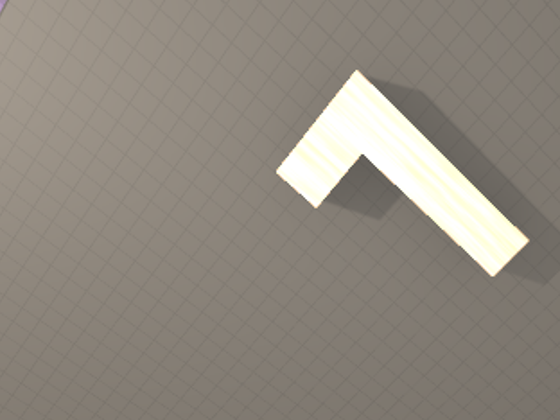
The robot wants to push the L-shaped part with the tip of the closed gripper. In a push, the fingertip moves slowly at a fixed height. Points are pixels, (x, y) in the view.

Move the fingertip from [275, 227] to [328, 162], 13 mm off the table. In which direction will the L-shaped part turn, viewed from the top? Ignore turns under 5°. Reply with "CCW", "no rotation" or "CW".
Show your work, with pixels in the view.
In the view, it goes mostly up.
The center of mass is at [403, 173].
The push's line passes left of the center of mass.
Pushing up, left of the center of mass, turns it clockwise.
Answer: CW
